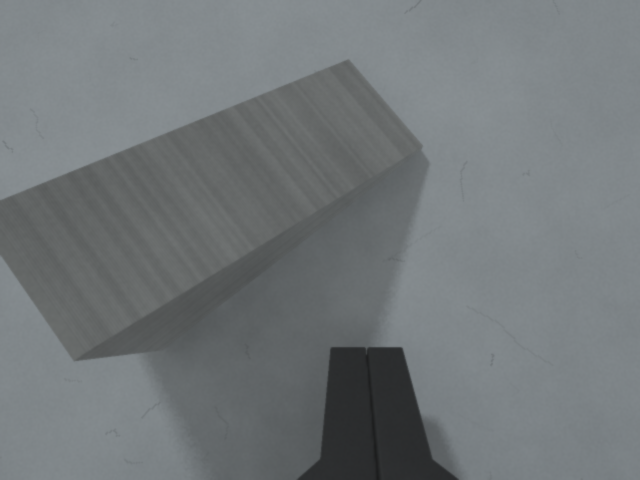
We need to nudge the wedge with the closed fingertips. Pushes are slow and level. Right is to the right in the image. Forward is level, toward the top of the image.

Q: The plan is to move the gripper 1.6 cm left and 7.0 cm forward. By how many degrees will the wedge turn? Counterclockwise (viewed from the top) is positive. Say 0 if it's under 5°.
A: 24
